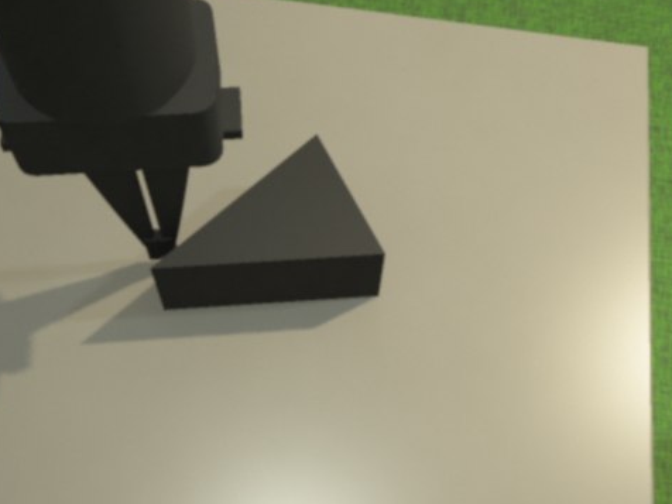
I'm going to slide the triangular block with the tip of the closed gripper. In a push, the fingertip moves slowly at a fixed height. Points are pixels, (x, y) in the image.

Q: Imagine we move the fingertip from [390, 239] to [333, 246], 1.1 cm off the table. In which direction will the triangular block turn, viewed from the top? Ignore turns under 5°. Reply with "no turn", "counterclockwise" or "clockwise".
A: no turn

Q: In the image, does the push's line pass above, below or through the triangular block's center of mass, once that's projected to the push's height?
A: Through it

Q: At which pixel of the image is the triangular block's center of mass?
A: [286, 239]
